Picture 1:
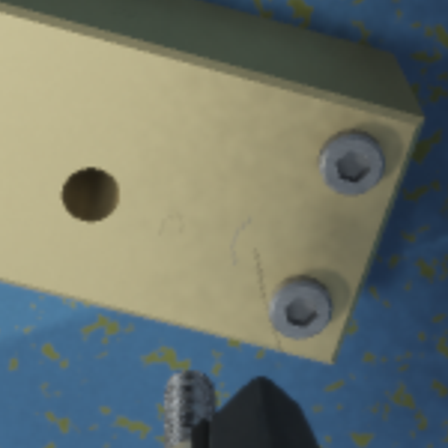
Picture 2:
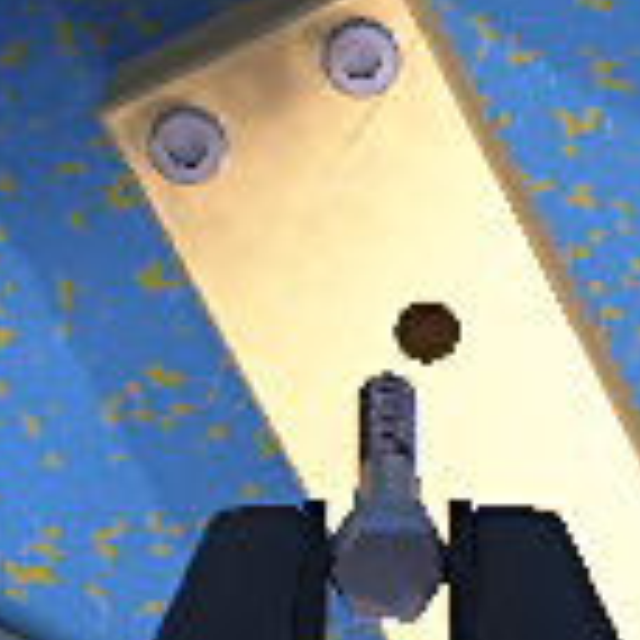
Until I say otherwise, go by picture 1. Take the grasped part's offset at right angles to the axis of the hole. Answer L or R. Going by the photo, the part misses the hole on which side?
R
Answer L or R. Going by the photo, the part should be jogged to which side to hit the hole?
L
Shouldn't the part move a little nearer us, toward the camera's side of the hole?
Yes
